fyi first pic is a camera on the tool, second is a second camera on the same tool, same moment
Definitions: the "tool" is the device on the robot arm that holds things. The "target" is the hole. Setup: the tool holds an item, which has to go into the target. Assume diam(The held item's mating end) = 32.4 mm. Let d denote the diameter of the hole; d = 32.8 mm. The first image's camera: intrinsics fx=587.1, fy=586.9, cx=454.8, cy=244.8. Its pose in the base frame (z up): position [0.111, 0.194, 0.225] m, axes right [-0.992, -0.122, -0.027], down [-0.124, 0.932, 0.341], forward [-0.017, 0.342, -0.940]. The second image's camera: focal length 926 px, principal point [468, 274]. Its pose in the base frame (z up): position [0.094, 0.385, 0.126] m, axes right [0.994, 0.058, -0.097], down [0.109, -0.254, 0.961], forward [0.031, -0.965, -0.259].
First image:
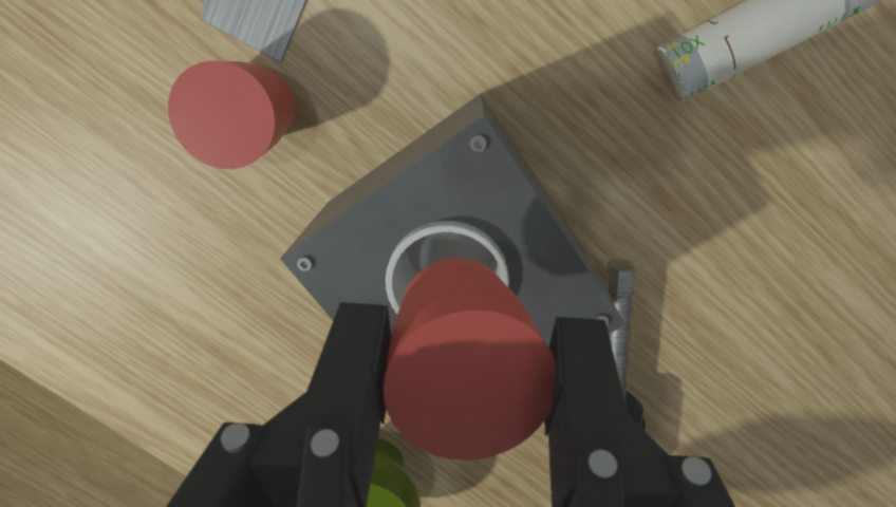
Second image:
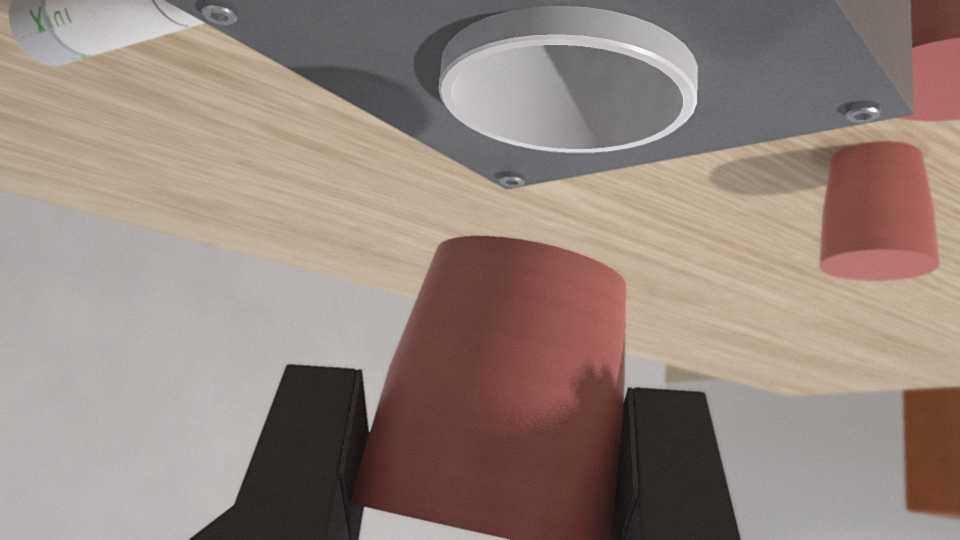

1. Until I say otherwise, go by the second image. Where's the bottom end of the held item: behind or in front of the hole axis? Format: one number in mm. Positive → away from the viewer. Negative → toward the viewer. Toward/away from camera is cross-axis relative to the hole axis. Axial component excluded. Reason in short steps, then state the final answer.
The second image: leading end at [530, 270], hole at [565, 103]
The first image: leading end at [455, 307], hole at [447, 284]
Let g be the gap along the axis, d the offset away from the second image's camera, and s the offset to the right in the second image
s ≈ -3.1 mm
In the second image it looks 23.3 mm out along the axis: 0.9 g + 0.44 d + 0.01 s = 23.3
In the first image it looks 5.5 mm out along the axis: 0.41 g - 0.91 d + 0.08 s = 5.5
Solving: g = 23.8 mm, d = 4.4 mm
Answer: 4.4
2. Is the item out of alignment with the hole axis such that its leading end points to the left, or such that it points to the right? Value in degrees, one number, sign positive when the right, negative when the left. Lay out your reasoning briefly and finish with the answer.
Leading end at [530, 270]
30 mm back along its center line: [486, 483]
If it were straight, that would be at [512, 487]
The difference has a component of 25.8 px to the left
At about 7.57 px/mm, that's 25.8 / 7.57 = 3.4 mm
Its rear end leans asin(3.4 / 30) = 7° that way, so its leading end points to the right
Answer: 7
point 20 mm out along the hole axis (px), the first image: [444, 315]
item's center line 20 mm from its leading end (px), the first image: [463, 347]
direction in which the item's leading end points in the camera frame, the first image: [-0.09, -0.34, 0.93]
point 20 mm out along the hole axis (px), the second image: [555, 236]
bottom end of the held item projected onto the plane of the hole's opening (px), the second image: [543, 114]
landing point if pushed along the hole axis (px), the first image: [457, 271]
